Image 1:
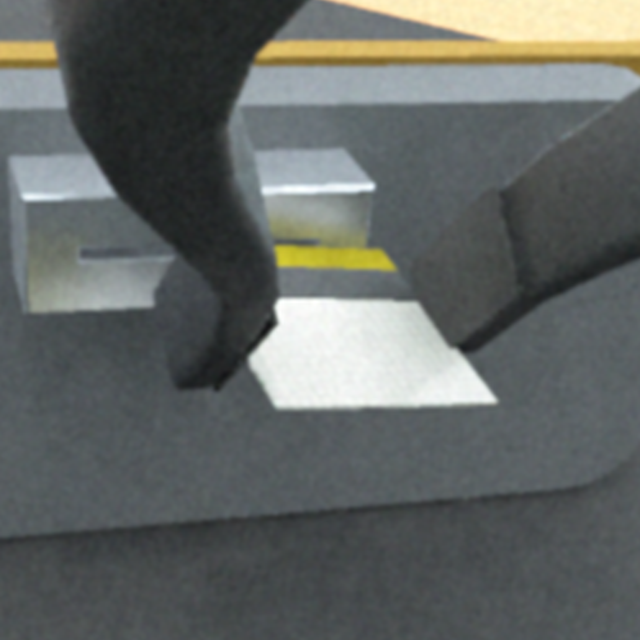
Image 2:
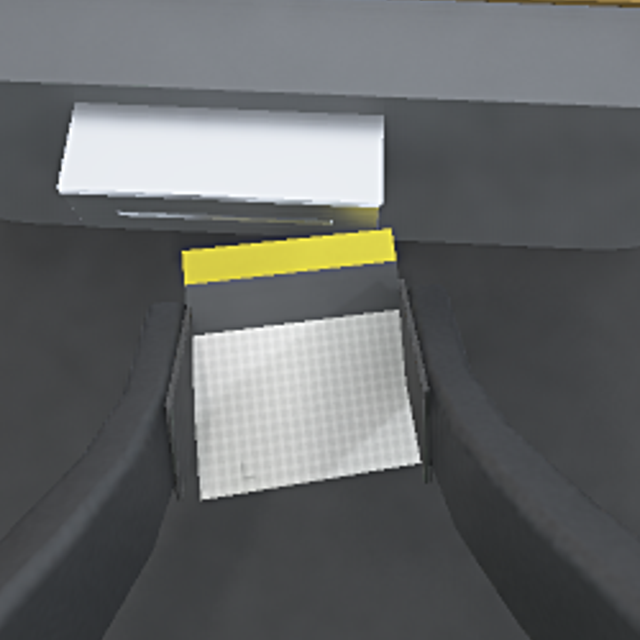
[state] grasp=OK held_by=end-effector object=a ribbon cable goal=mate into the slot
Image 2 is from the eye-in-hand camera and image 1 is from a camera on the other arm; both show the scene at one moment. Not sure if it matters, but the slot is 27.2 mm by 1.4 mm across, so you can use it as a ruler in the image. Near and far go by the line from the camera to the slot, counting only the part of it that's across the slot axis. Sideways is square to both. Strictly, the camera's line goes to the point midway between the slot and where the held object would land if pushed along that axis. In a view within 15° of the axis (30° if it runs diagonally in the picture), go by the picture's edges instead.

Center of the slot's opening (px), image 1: (201, 250)
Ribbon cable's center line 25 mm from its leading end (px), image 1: (380, 388)
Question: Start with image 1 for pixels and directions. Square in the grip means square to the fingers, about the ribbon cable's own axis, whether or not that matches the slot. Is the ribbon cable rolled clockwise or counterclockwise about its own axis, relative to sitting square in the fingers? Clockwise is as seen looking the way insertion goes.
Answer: Clockwise
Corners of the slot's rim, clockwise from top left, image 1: (80, 249), (317, 240), (316, 251), (80, 261)
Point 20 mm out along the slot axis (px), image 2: (206, 381)
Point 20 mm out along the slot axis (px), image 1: (244, 329)
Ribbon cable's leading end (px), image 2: (289, 240)
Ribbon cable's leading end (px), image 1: (282, 248)
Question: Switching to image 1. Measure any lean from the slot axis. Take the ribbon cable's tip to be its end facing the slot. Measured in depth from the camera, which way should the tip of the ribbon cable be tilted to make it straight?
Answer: Away from the camera
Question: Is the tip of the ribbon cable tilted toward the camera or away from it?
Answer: toward
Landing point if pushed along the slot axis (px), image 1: (275, 238)
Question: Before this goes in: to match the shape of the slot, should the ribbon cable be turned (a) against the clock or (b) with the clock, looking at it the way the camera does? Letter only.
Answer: a
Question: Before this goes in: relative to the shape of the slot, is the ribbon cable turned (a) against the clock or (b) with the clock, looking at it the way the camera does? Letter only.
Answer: b
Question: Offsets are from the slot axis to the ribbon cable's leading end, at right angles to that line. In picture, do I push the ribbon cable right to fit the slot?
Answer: No
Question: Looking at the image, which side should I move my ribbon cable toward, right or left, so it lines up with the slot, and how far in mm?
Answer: Left, 8 mm
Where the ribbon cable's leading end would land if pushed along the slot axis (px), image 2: (290, 217)
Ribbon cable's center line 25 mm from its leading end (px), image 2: (313, 455)
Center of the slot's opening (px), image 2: (224, 217)
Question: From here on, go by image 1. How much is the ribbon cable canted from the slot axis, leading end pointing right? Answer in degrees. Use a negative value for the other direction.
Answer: -2
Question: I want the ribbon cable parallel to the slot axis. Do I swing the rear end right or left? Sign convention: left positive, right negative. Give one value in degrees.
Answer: +2
